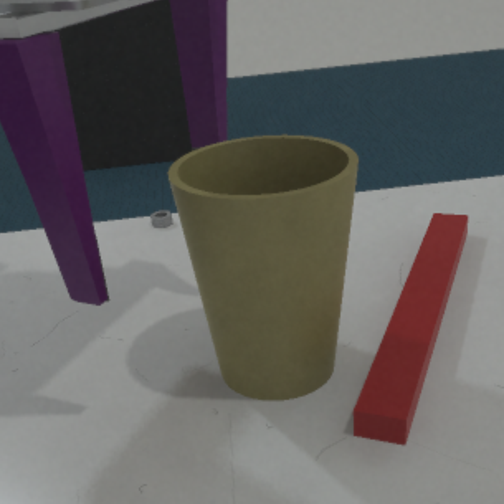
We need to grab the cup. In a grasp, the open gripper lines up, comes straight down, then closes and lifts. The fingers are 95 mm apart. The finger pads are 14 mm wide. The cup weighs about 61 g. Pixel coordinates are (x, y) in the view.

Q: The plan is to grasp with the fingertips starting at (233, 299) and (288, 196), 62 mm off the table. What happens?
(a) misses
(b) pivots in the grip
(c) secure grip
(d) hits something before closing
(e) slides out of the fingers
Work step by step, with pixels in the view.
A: Way in: clear.
The fingers overlap it by 31 mm from their tips.
Width at the pads: 69 mm
Once gripped, the pads press on it about 5° from head-on.
Weight: about 61 g
Center of mass: (270, 277), 3 mm horizontally from the middle of where it's gripped
The pads can hold that.
Answer: c
